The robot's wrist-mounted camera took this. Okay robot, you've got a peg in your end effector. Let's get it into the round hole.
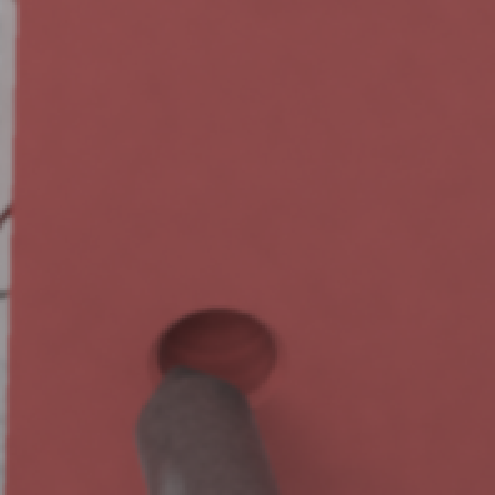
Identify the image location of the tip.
(179, 377)

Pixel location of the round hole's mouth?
(217, 363)

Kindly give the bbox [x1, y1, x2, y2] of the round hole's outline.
[157, 315, 277, 409]

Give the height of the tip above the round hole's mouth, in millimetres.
0 mm

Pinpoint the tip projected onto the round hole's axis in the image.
(218, 366)

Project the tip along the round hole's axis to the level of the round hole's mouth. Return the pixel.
(179, 374)

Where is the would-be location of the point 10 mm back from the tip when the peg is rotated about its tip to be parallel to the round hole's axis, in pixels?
(185, 486)

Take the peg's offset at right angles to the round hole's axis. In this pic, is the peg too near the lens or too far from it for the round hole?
Too far

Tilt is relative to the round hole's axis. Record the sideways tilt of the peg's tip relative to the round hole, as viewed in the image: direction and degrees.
Left, 10°

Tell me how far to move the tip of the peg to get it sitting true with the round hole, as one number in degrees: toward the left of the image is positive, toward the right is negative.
-10°
